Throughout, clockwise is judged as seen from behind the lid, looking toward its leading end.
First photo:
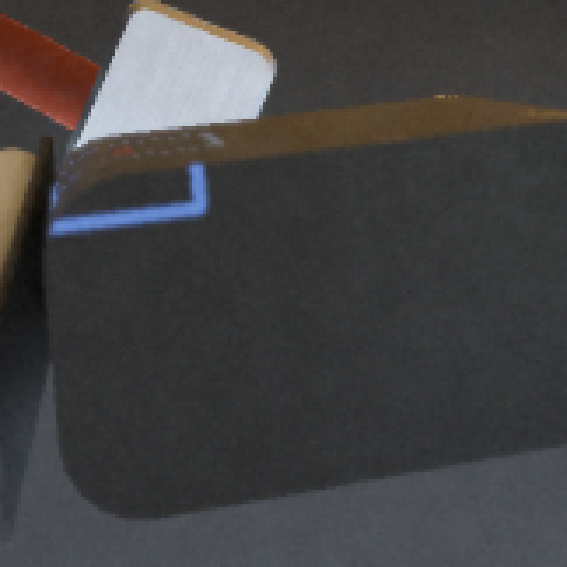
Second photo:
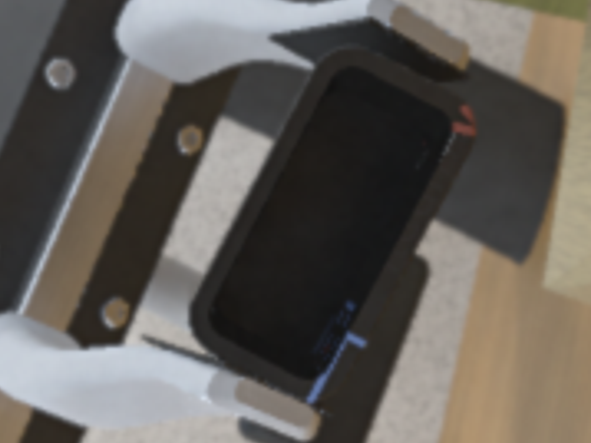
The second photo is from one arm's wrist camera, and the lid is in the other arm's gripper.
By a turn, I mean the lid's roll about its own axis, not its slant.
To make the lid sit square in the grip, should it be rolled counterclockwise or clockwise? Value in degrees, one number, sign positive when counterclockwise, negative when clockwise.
-5

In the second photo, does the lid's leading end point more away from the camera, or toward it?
toward

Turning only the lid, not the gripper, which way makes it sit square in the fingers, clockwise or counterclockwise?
clockwise
